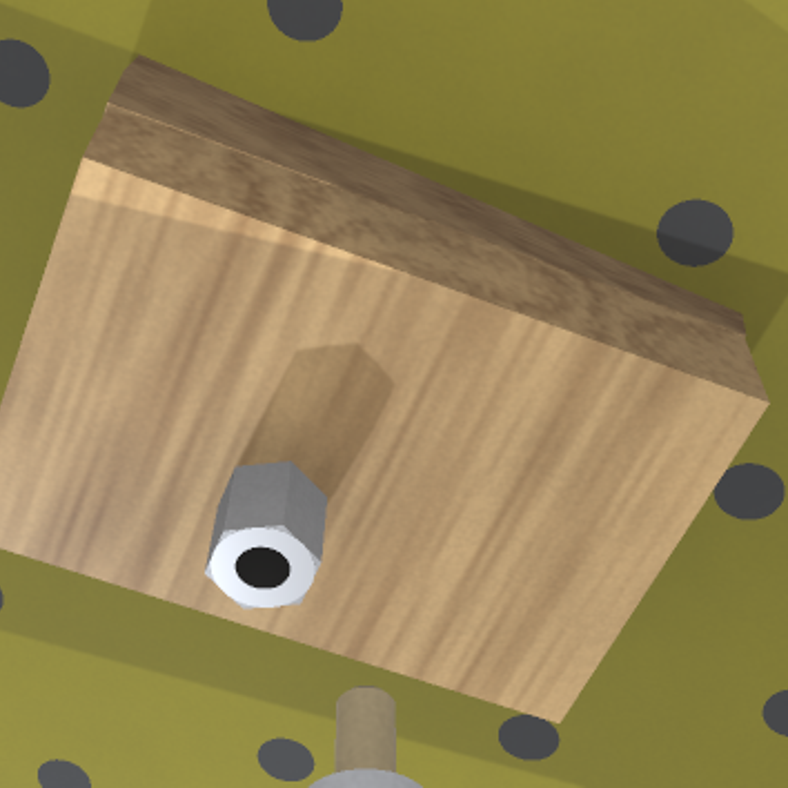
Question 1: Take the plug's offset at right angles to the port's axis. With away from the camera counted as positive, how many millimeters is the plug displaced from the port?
-7 mm
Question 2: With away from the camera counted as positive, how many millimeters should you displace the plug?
7 mm
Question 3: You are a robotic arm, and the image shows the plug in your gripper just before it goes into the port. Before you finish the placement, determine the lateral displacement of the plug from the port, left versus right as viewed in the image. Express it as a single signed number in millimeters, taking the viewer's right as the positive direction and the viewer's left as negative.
+12 mm
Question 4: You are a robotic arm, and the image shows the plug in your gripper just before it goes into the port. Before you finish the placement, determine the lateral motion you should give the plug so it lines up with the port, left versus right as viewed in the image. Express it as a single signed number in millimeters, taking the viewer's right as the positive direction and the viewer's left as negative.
-12 mm
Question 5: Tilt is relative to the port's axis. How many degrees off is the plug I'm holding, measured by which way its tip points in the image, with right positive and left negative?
-3°
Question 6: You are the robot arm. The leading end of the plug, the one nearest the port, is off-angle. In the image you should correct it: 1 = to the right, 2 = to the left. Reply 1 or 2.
1
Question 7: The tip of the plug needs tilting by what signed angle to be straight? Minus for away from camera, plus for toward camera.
-7°
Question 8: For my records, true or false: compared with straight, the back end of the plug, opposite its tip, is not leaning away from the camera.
False
